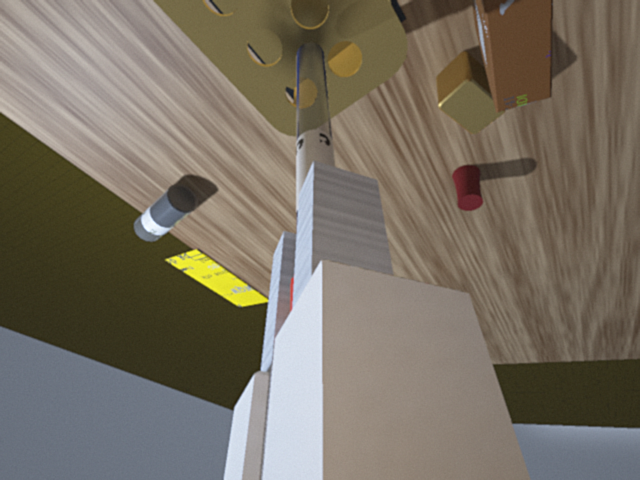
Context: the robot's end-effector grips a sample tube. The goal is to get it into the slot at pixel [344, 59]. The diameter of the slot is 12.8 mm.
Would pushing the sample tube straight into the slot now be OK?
No. Tilt the sample tube's tail end 5.1° towards the camera, pivoting on its tip. Move the sample tube 12.2 mm right and 5.1 mm away from the camera. Then slide it straight in.
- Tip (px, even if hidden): (310, 55)
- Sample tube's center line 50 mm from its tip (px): (315, 148)
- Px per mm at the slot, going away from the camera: 2.8
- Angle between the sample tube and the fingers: 5.5°
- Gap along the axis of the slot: 7.7 mm
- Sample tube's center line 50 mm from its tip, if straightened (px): (307, 134)
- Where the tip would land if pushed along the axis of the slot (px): (310, 47)
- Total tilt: 5.5°
